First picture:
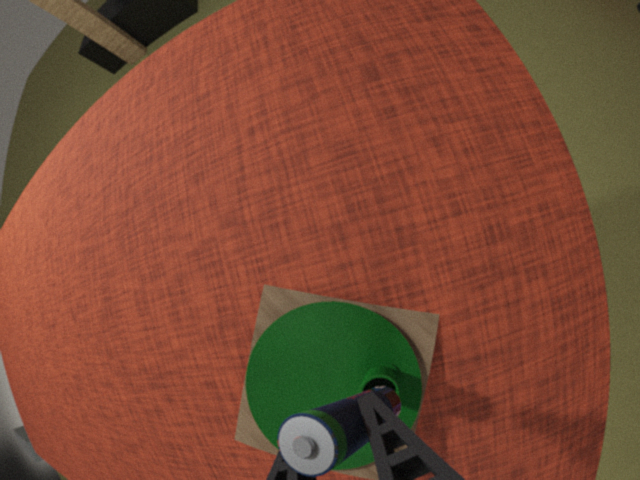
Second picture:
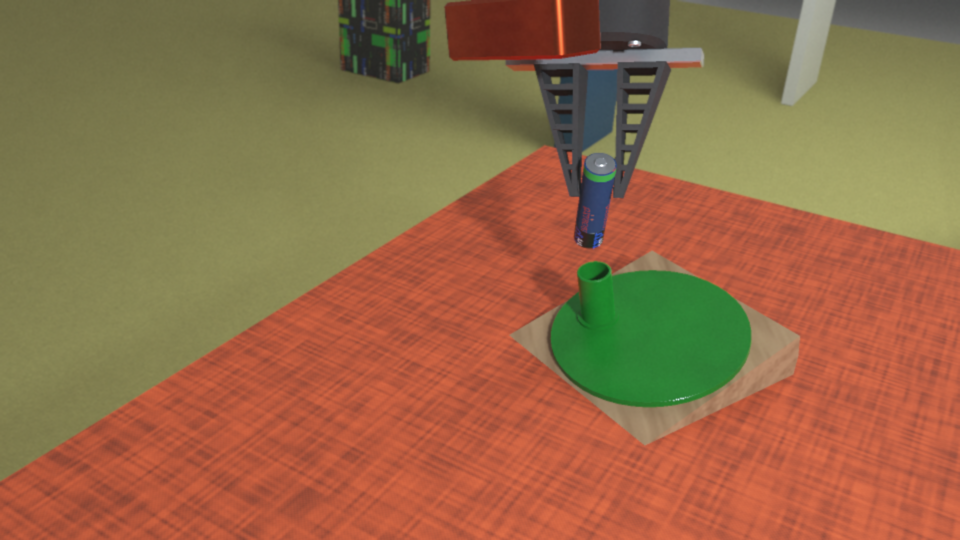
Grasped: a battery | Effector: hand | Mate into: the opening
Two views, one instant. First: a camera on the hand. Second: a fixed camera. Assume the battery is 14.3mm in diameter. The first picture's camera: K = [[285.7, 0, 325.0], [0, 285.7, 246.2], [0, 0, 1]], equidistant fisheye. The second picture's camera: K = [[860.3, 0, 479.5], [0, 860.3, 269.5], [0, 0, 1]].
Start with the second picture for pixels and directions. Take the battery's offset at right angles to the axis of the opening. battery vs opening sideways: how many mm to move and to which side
1.1 mm, right

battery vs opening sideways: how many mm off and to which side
1.1 mm, left

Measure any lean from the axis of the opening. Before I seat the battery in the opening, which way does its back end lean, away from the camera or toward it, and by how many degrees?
Toward the camera, by 14.7 degrees.

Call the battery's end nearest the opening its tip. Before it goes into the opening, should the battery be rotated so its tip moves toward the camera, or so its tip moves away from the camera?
It should be rotated so its tip moves toward the camera.

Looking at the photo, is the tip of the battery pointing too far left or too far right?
It's pointing too far left.

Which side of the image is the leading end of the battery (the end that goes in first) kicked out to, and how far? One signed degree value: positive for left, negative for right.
9.6°

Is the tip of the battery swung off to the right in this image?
No.
